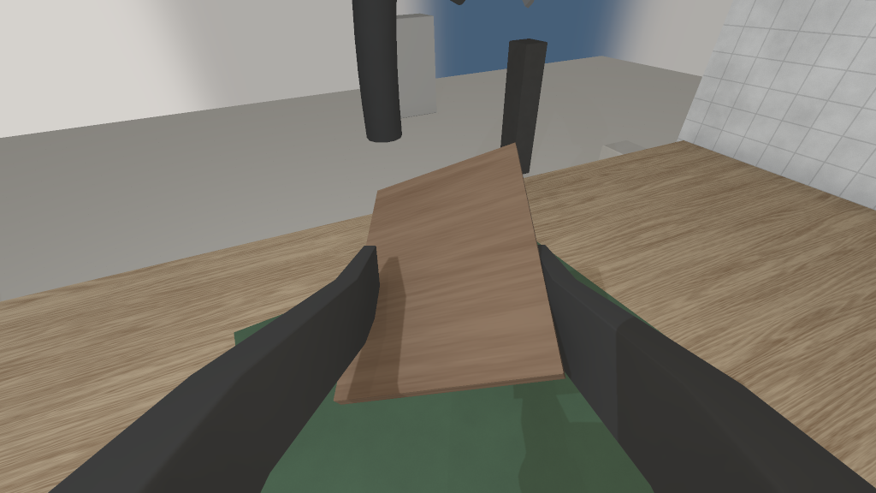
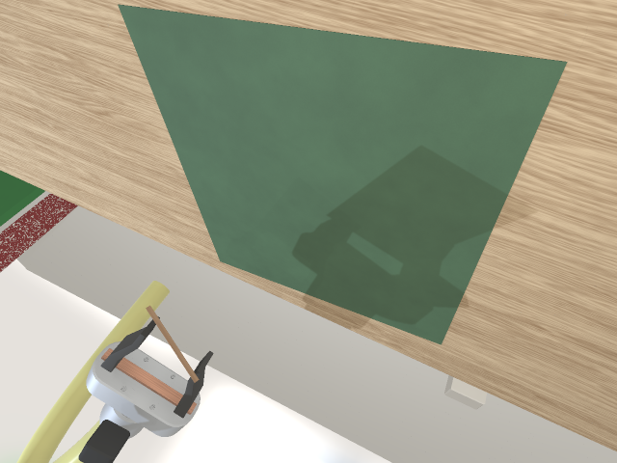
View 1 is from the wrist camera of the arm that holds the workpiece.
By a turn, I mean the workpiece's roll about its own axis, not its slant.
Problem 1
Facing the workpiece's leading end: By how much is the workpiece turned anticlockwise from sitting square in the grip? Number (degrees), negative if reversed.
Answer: -21
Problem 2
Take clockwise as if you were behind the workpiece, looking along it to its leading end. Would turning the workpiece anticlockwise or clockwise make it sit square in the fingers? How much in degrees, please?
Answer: 21° clockwise
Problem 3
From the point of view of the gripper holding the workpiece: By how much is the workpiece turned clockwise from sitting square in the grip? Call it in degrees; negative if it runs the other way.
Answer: -21
